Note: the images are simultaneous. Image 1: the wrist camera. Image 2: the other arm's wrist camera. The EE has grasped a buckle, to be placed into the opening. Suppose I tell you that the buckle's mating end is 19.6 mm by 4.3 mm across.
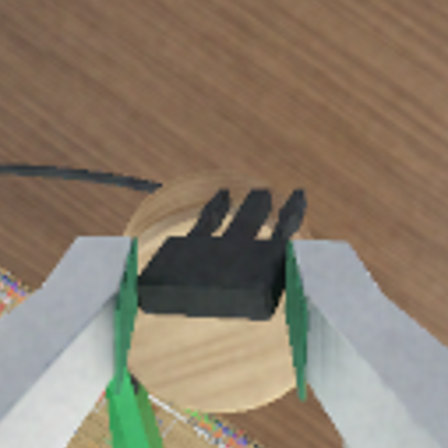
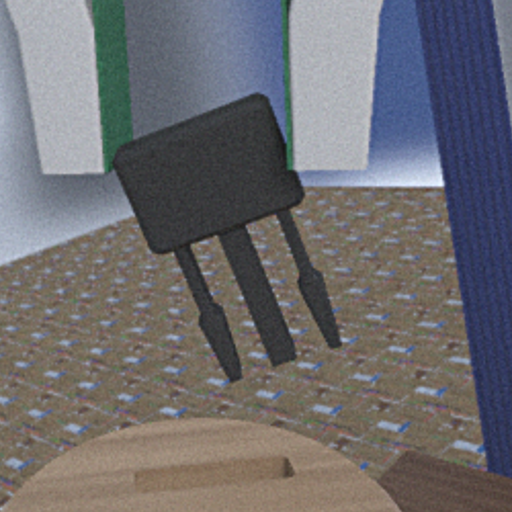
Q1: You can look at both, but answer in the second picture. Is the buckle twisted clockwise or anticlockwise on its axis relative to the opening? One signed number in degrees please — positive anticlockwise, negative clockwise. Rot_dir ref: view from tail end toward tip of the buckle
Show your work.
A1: Across its tip, its midline runs from [230, 375] to [340, 338]
Matched to the opening, that would run from [231, 382] to [337, 332]
So it's rolled about 12° clockwise
Answer: -12
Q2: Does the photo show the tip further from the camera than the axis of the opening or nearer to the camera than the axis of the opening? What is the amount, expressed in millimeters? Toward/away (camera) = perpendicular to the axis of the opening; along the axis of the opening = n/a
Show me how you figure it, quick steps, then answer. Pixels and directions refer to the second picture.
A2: The second picture: tip at [284, 357], opening at [214, 473]
The first picture: tip at [262, 197], opening at [223, 279]
Let g be the gap along the axis, d the offset away from the second picture's camera, and s the offset to the right in the second picture
s ≈ 10.0 mm
In the second picture it looks 15.8 mm out along the axis: 0.86 g + 0.52 d - 0.03 s = 15.8
In the first picture it looks -15.5 mm out along the axis: 0.38 g - 0.92 d - 0.04 s = -15.5
Solving: g = 7.0 mm, d = 19.3 mm
Answer: Further, 19.3 mm
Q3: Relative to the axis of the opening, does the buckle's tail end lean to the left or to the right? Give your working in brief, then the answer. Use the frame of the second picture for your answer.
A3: Tip at [284, 357]
30 mm back along its center line: [210, 179]
If it were straight, that would be at [281, 160]
The difference has a component of 71.0 px to the left
At about 6.94 px/mm, that's 71.0 / 6.94 = 10.2 mm
Its tail end leans asin(10.2 / 30) = 20° that way, so its tip points to the right
Answer: Left
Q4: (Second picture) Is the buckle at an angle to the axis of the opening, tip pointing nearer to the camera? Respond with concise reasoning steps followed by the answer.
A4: If it were straight, the buckle would be seen about 67° from end-on
It's seen about 60° from end-on
Its tail end leans 67 - 60 = 7° nearer to the camera, so its tip points further from the camera
Answer: No
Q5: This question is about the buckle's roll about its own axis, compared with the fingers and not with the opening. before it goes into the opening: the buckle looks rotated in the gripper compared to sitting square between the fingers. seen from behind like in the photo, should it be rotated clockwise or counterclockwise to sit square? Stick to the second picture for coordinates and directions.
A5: clockwise
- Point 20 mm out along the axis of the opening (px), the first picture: [226, 319]
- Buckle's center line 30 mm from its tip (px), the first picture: [217, 273]
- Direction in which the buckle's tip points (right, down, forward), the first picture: [0.33, -0.38, 0.86]
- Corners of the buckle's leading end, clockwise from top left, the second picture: [229, 368], [338, 331], [342, 345], [230, 383]
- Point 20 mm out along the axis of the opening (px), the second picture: [210, 322]
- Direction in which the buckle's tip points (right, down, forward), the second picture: [0.38, 0.91, 0.19]
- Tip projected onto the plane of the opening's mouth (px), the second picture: [285, 402]
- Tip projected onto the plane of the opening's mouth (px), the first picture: [260, 187]
